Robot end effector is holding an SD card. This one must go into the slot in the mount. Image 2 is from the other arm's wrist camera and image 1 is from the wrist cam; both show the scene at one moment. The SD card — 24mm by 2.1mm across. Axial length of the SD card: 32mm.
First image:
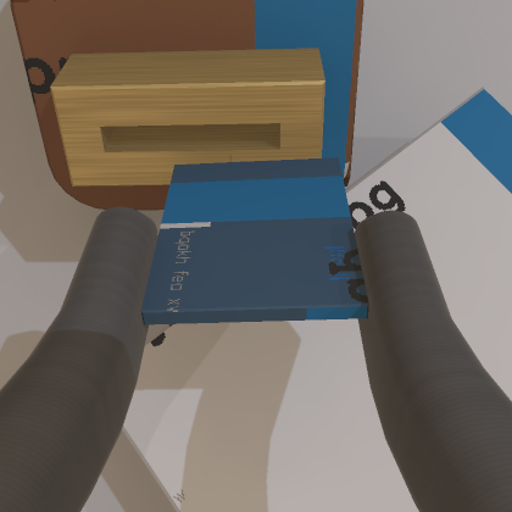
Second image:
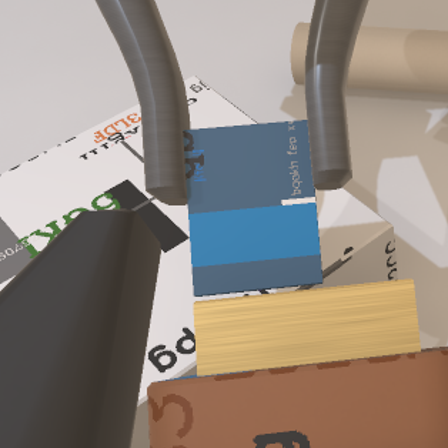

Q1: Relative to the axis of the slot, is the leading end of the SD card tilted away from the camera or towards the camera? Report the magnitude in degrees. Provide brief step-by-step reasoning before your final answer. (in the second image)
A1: Leading end at [259, 290]
30 mm back along its center line: [247, 135]
If it were straight, that would be at [248, 136]
The difference has a component of 0.9 px towards the camera
At about 1.28 px/mm, that's 0.9 / 1.28 = 0.7 mm
Its tail end leans asin(0.7 / 30) = 1° that way, so its leading end points away from the camera
Answer: away, 1°
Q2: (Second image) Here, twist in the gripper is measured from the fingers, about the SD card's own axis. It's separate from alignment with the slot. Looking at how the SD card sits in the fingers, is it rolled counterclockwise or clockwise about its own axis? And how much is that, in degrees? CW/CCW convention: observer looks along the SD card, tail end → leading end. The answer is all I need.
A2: counterclockwise, 4°
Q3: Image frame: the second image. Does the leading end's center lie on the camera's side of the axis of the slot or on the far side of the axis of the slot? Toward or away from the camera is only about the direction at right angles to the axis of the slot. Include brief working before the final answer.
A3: The second image: leading end at [259, 290], slot at [308, 292]
The first image: leading end at [256, 166], slot at [190, 138]
Let g be the gap along the axis, d the offset away from the second image's camera, and s the offset to the right in the second image
s ≈ -9.0 mm
In the second image it looks 1.3 mm out along the axis: 1.0 g - 0.06 d = 1.3
In the first image it looks 2.2 mm out along the axis: 0.48 g + 0.82 d + 0.31 s = 2.2
Solving: g = 1.6 mm, d = 5.1 mm
Answer: far side
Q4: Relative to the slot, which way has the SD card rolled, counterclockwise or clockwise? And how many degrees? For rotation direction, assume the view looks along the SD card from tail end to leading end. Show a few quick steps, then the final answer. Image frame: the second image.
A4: Across its leading end, its midline runs from [194, 296] to [323, 283]
Matched to the slot, that would run from [195, 297] to [323, 283]
So it's rolled about 2° counterclockwise
Answer: counterclockwise, 2°
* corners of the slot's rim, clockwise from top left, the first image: [100, 126], [280, 123], [280, 149], [104, 152]
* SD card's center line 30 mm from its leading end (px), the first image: [254, 303]
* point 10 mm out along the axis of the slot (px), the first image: [183, 173]
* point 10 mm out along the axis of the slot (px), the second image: [304, 238]
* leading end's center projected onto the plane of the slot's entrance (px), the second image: [260, 298]
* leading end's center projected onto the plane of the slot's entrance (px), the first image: [256, 161]
